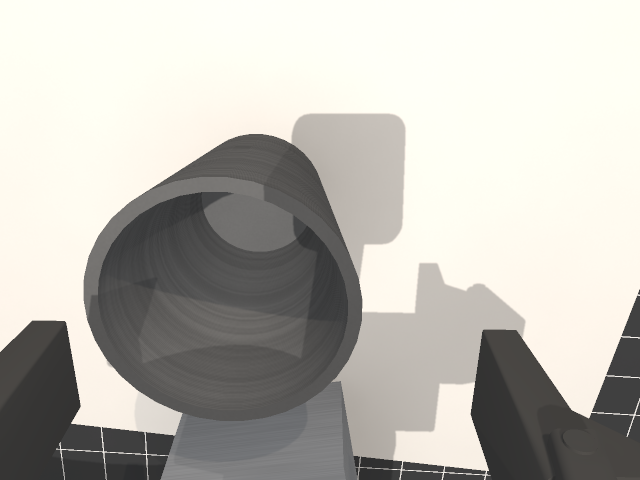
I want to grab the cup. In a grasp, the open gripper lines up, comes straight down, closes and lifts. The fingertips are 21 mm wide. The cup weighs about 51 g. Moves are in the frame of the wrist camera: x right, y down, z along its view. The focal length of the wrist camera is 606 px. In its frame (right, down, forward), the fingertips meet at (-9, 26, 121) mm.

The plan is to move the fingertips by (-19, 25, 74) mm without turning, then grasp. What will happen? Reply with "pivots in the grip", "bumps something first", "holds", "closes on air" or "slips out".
closes on air

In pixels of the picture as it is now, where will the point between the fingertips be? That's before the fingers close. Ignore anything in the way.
(232, 399)

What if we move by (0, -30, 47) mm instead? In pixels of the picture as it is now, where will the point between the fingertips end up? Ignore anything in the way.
(287, 223)

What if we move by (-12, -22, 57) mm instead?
(248, 253)
